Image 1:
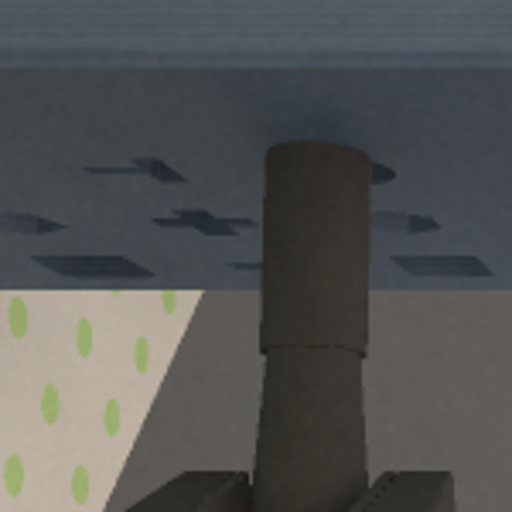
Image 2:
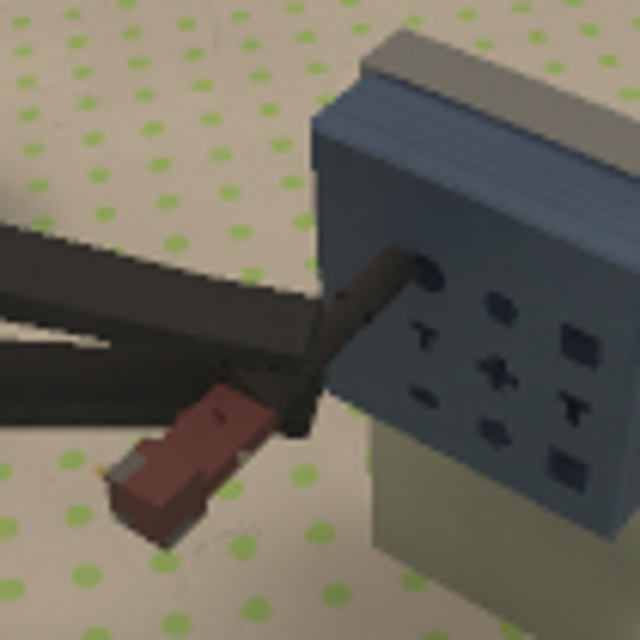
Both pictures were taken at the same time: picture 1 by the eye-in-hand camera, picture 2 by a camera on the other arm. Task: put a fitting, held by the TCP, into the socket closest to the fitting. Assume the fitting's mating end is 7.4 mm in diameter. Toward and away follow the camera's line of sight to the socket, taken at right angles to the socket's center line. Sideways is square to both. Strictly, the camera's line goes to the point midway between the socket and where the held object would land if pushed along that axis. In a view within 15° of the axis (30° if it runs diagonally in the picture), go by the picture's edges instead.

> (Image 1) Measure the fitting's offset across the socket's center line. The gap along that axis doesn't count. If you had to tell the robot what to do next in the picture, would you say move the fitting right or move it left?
I'd say move it right.
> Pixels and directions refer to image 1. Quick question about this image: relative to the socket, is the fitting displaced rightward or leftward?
It's displaced leftward.
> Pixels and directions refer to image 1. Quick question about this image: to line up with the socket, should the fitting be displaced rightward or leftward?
It should be displaced rightward.
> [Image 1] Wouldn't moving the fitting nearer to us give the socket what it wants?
No
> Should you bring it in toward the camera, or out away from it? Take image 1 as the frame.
Out away from it
